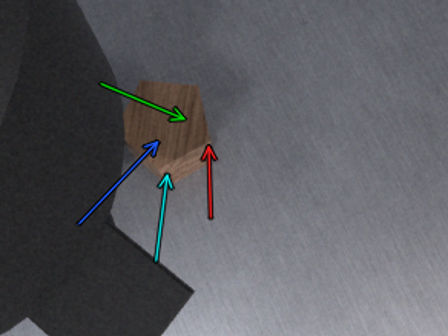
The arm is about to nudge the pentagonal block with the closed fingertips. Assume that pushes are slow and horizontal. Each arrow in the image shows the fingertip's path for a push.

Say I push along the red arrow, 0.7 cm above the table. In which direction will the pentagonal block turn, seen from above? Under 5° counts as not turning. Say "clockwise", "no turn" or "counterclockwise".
counterclockwise
